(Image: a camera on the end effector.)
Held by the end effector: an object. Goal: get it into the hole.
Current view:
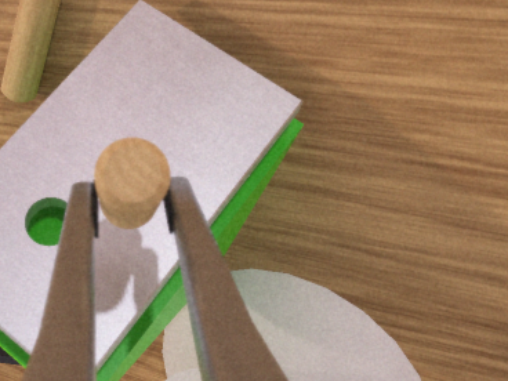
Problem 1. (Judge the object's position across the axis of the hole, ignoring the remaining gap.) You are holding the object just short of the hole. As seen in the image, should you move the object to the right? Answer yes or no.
No
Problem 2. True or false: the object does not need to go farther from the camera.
False
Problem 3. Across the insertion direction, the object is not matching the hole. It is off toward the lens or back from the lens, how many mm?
Toward the lens, 7 mm.
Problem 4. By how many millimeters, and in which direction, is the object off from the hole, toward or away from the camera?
7 mm toward the camera
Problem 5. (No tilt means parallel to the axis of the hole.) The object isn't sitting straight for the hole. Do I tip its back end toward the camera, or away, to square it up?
Away
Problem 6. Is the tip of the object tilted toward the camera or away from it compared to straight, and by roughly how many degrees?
Away from the camera, 15°
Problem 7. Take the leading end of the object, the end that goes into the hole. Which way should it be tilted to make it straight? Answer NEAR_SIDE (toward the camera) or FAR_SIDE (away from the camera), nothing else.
NEAR_SIDE
